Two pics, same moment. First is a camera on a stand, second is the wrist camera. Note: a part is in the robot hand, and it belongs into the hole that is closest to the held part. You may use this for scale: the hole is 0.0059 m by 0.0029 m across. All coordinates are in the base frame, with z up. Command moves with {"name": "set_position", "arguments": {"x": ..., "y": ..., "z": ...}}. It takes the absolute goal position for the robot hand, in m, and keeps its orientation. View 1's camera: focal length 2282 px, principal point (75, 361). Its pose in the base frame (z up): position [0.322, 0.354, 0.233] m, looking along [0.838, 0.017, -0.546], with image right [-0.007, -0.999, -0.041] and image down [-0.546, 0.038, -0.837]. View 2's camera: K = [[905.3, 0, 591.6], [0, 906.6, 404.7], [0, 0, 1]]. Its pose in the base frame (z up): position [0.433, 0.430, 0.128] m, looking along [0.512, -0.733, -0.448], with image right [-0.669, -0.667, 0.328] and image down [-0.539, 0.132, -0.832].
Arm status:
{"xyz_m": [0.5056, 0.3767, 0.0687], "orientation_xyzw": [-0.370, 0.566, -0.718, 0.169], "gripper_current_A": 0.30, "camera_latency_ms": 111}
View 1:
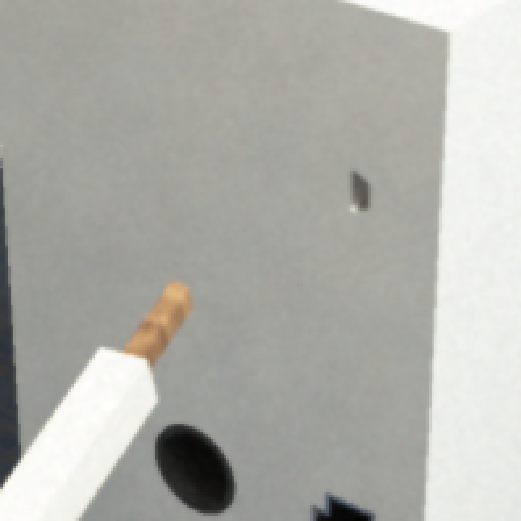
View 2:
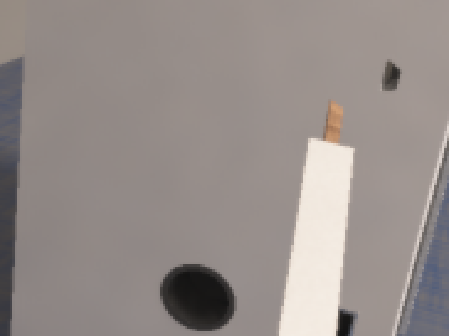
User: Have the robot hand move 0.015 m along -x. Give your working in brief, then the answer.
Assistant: Now at [0.5056, 0.3767, 0.0687]
Move by [-0.0150, 0.0000, 0.0000]
x: 0.5056 - 0.0150 = 0.4906
y: 0.3767 + 0.0000 = 0.3767
z: 0.0687 + 0.0000 = 0.0687
Final answer: {"name": "set_position", "arguments": {"x": 0.4906, "y": 0.3767, "z": 0.0687}}
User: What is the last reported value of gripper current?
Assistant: 0.30 A
